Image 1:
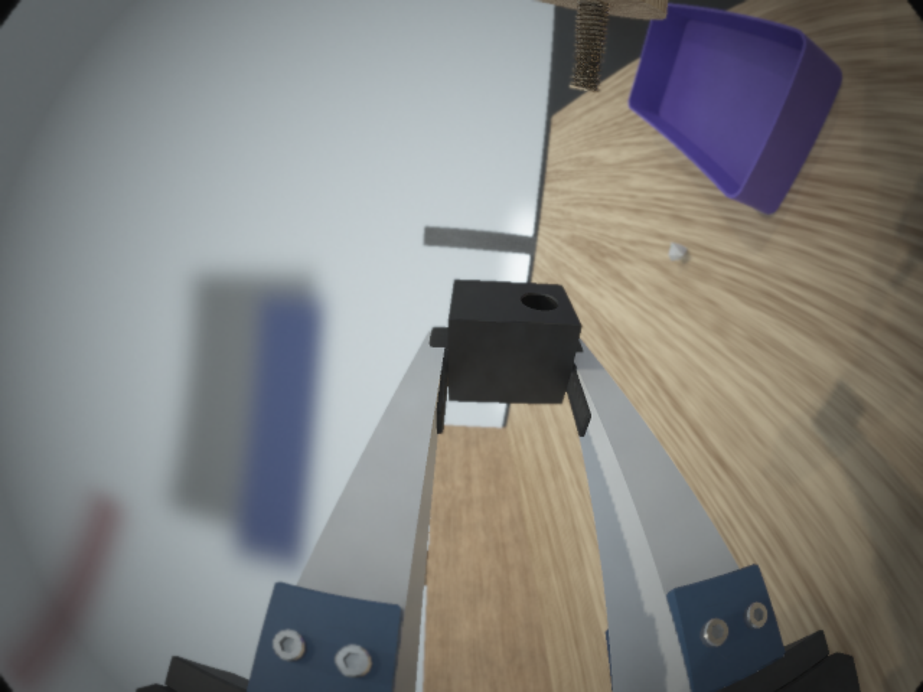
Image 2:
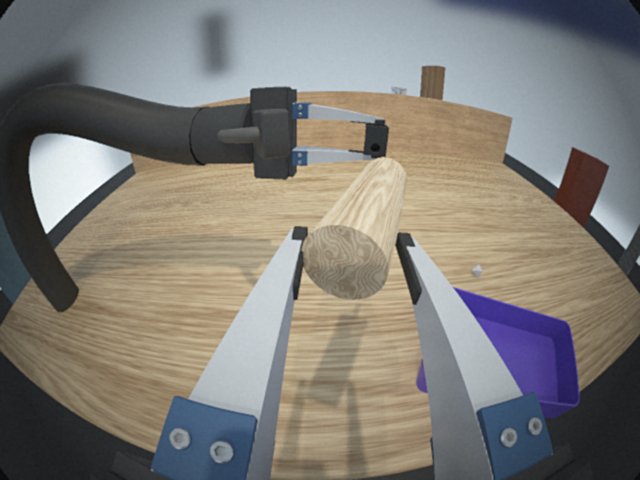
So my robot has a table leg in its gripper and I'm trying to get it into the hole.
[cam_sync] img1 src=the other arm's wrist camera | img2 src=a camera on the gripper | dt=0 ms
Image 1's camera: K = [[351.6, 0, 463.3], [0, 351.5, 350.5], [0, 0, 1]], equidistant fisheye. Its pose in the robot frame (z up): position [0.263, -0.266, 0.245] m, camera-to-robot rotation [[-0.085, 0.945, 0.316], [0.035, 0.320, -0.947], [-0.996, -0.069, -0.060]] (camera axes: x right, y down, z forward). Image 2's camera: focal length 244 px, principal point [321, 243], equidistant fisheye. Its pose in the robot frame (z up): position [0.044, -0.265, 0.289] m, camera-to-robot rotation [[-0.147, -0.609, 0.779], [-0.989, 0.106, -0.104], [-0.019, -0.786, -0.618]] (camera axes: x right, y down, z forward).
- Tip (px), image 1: [585, 89]
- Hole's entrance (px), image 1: [539, 301]
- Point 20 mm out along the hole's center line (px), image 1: [549, 227]
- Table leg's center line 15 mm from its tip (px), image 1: [591, 34]
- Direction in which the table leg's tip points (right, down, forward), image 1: [0.00, 0.67, 0.74]
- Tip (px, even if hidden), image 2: [388, 171]
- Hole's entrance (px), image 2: [375, 148]
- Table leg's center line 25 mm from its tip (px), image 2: [384, 180]
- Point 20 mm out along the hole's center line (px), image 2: [376, 152]
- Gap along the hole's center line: 55.5 mm
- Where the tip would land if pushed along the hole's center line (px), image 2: [382, 156]
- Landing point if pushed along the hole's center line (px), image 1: [561, 288]
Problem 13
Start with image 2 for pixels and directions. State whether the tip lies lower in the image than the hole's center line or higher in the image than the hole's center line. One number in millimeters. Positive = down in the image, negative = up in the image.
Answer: +8.1
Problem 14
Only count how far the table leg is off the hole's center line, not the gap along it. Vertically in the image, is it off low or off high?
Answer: Low
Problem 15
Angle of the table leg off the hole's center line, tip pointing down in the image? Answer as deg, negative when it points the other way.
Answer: +1.0
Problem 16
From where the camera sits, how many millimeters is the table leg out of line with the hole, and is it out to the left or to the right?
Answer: 8.4 mm, to the right
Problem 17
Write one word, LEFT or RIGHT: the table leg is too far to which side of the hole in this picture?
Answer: RIGHT
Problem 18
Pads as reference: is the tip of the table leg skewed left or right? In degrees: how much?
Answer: 18.1 degrees right
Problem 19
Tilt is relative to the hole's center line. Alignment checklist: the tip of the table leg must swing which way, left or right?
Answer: left
